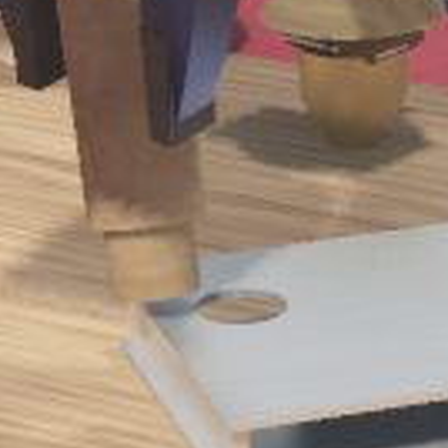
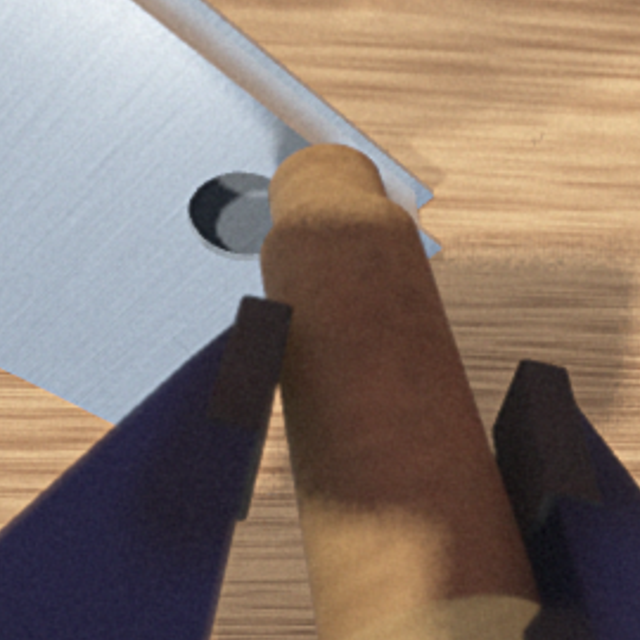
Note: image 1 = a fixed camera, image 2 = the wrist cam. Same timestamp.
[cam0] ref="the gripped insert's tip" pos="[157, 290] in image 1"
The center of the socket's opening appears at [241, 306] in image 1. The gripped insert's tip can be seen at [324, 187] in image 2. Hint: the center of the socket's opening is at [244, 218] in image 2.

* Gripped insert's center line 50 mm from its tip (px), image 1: [126, 58]
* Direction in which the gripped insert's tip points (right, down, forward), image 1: [0.12, 0.97, 0.21]
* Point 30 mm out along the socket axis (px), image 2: [232, 338]
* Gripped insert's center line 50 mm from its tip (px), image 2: [383, 432]
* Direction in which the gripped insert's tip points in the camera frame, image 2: [-0.20, -0.73, 0.65]
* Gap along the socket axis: 4.8 mm
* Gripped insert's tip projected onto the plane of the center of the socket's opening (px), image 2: [324, 170]
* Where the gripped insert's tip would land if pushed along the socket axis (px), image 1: [158, 312]
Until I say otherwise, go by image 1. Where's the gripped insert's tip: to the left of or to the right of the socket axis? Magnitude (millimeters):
Left, 17.6 mm
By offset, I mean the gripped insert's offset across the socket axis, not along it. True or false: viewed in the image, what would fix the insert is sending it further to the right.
True
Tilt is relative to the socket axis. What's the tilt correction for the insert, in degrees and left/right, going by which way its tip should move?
5° left
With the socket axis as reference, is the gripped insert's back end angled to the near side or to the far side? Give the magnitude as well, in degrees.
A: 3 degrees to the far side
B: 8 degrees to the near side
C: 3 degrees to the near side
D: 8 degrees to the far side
D
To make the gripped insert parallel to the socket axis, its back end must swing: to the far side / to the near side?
Near side
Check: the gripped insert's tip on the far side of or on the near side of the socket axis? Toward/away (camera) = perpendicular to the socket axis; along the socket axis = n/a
Near side
